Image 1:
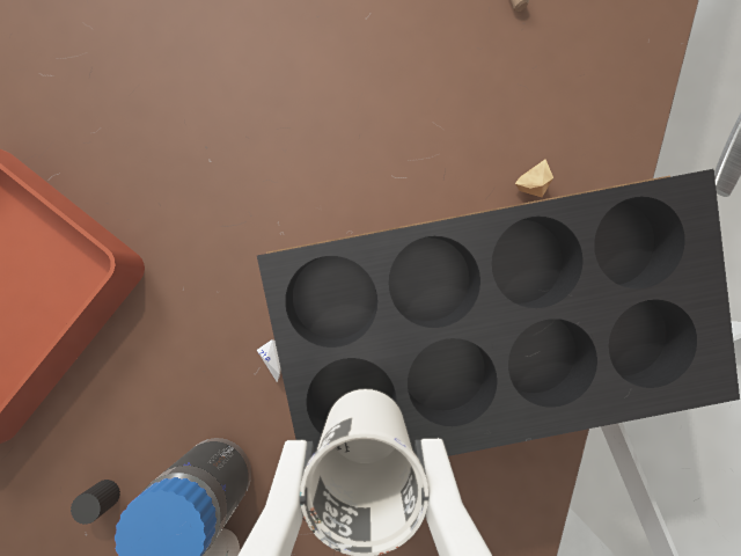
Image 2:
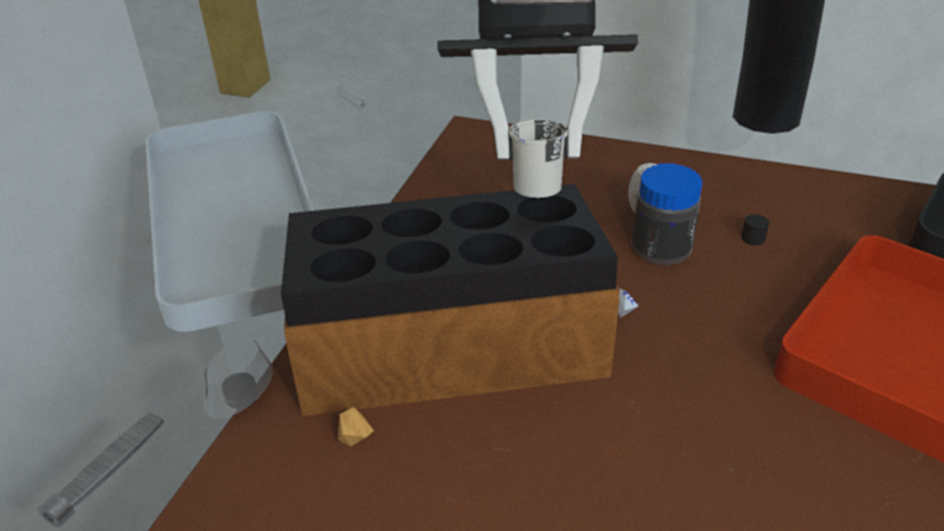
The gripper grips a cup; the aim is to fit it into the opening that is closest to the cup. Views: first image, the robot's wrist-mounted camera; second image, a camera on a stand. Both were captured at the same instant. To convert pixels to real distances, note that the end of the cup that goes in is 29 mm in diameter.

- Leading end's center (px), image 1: (365, 427)
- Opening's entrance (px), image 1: (351, 402)
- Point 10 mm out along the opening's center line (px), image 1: (350, 413)
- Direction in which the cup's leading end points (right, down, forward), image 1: [-0.01, -0.07, 1.00]
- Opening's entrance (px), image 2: (546, 208)
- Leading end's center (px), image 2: (537, 186)
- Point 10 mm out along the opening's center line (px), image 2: (546, 193)
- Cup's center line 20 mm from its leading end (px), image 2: (537, 156)
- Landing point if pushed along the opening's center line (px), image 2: (537, 205)
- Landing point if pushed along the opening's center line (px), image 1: (365, 411)
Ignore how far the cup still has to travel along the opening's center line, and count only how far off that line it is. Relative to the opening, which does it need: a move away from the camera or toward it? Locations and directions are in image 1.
toward
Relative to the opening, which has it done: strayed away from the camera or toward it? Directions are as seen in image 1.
away
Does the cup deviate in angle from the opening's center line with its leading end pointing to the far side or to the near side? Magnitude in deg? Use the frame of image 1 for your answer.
0 degrees
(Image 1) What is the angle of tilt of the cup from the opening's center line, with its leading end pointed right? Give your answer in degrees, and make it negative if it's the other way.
1
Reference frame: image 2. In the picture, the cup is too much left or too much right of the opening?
Too much left
